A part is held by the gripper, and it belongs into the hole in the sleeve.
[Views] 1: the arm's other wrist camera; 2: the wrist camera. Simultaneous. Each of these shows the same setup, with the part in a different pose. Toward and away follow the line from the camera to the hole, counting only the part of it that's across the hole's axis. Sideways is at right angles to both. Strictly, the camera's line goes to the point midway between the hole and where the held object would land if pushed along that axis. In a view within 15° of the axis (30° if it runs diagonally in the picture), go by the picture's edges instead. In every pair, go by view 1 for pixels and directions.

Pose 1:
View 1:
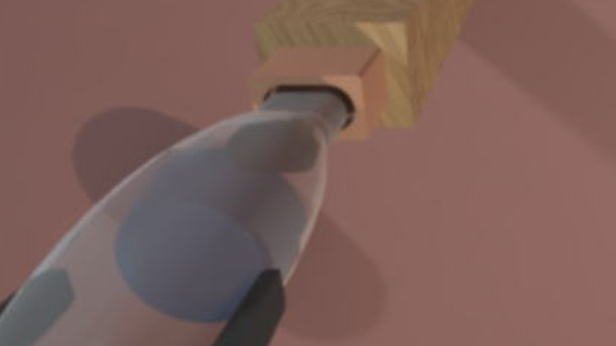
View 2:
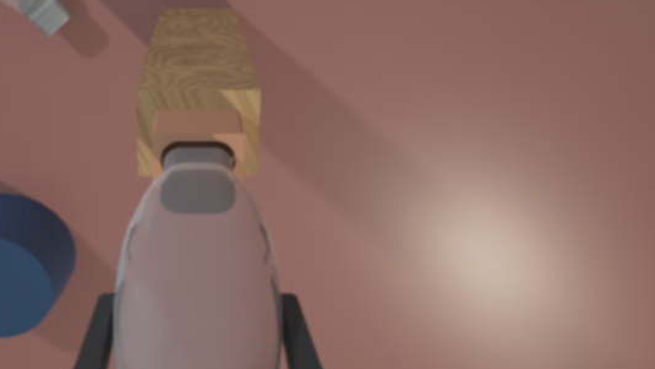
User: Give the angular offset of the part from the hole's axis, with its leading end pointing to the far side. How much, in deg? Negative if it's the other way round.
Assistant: 0
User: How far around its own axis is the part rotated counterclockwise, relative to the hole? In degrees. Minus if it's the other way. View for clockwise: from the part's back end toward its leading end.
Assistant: 0
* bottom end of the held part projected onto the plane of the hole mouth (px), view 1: (308, 108)

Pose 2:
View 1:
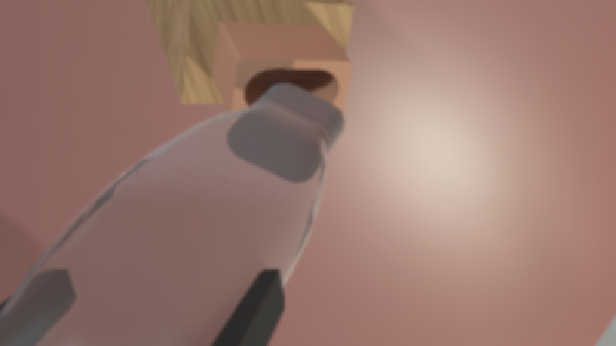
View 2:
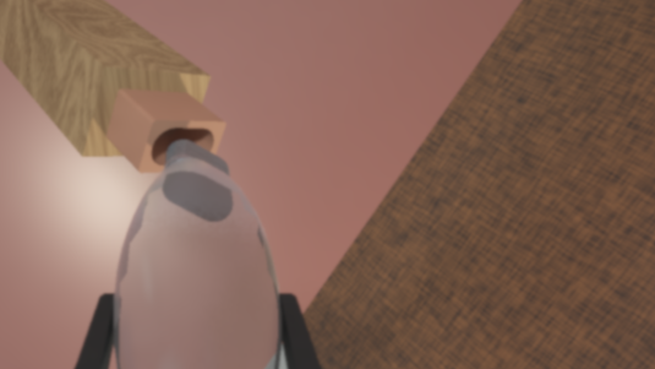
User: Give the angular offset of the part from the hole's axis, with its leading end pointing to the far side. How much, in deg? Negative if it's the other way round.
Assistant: 21
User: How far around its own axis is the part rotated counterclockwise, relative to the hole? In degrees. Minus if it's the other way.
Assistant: -14
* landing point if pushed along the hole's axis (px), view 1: (299, 98)

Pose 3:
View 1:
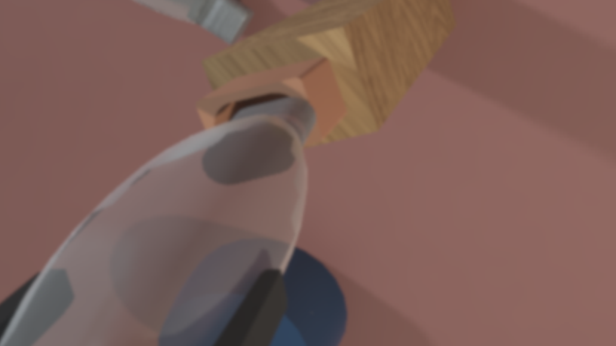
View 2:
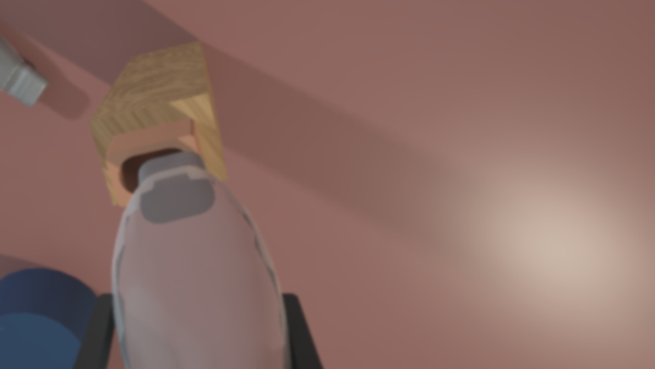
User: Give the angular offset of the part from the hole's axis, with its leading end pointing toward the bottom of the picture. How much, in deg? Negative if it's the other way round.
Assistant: -4
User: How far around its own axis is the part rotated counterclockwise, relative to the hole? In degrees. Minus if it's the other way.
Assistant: -1
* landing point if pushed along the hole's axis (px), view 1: (278, 117)
